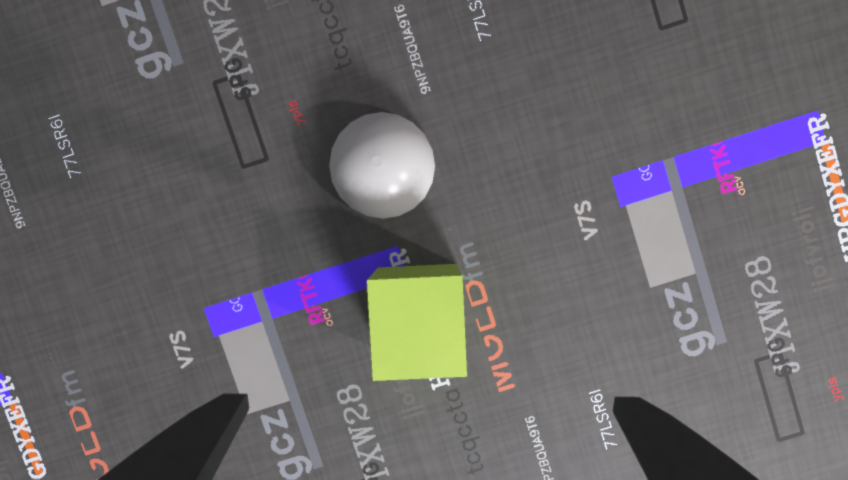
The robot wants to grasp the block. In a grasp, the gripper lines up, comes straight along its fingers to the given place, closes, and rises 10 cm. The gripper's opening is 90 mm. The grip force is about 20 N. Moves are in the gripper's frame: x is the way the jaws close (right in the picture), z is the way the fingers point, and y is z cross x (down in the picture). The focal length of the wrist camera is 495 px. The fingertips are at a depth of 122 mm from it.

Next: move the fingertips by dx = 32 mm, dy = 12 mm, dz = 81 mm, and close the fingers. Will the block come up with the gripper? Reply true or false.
false
